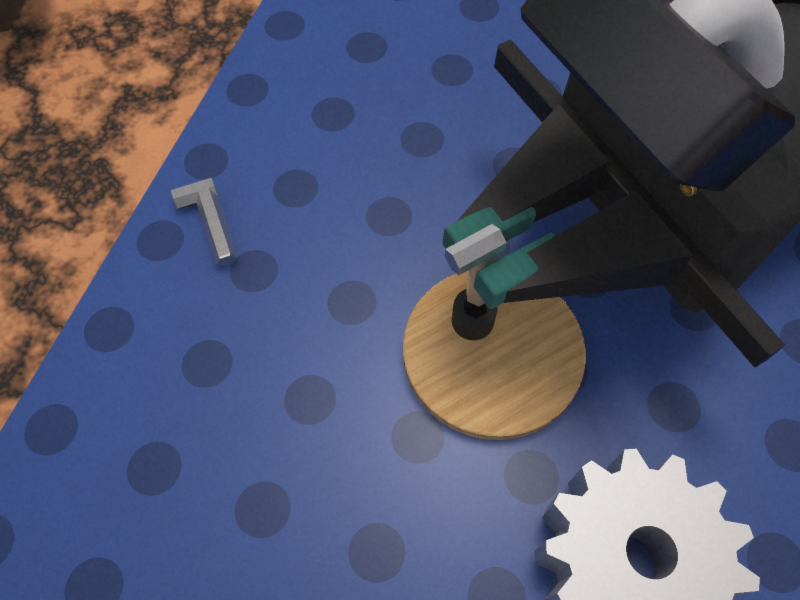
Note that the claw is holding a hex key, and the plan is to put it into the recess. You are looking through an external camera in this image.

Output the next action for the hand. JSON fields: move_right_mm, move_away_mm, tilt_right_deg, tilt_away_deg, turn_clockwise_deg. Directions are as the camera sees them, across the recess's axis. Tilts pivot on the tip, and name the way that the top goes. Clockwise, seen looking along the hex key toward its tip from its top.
{"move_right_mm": -0.1, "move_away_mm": 0.0, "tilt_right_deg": 1, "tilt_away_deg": 0, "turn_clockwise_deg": 0}
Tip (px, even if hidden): (477, 295)
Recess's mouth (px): (475, 307)
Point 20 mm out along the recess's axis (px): (480, 278)
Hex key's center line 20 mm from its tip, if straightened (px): (483, 264)
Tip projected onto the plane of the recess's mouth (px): (475, 307)
